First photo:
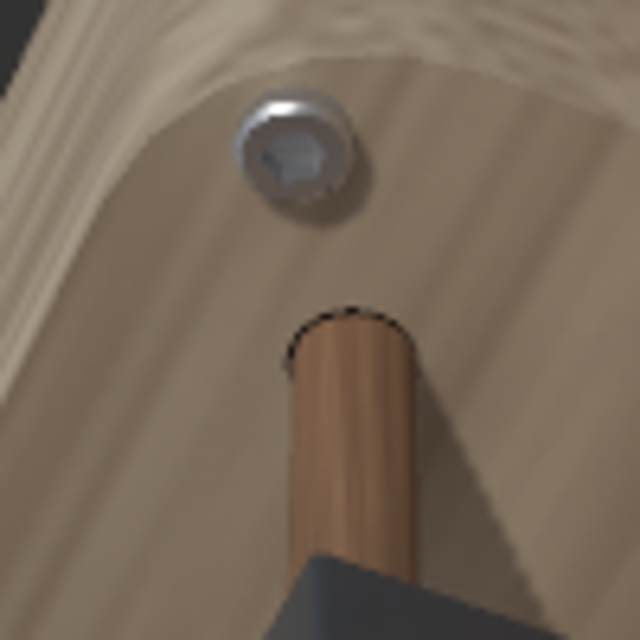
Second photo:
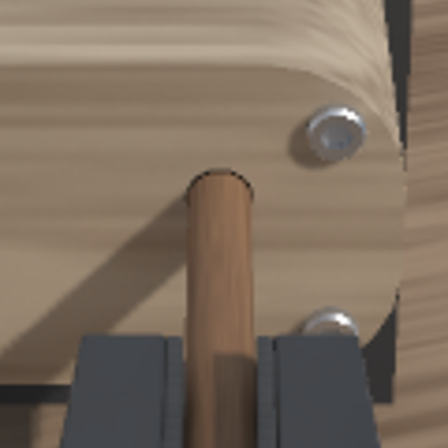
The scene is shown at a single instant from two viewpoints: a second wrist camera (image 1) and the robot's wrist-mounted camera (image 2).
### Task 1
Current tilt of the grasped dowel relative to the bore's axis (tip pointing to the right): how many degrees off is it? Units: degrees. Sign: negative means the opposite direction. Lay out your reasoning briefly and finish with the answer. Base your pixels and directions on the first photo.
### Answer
Tip at (353, 365)
10 mm back along its center line: (353, 526)
If it were straight, that would be at (353, 526)
The difference has a component of 0.6 px to the left
At about 27.13 px/mm, that's 0.6 / 27.13 = 0.0 mm
Its tail end leans asin(0.0 / 10) = 0° that way
=> 0
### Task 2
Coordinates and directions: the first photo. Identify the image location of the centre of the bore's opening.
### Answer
(352, 363)
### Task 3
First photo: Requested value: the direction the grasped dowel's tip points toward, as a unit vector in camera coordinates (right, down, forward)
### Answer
[0.03, -0.53, 0.85]
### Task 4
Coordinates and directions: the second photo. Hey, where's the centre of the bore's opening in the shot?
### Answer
(219, 197)
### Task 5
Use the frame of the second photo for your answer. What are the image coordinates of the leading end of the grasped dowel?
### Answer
(219, 199)
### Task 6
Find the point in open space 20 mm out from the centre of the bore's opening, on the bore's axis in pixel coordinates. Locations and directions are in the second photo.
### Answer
(219, 357)
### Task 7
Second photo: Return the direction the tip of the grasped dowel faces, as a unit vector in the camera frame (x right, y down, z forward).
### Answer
[0.00, -0.52, 0.85]
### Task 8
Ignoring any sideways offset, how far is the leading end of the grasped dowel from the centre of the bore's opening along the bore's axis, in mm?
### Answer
0.2 mm
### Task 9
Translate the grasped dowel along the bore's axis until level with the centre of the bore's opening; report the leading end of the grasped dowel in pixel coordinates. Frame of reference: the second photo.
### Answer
(219, 198)
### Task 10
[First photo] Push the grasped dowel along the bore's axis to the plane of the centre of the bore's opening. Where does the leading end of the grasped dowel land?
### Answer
(354, 363)
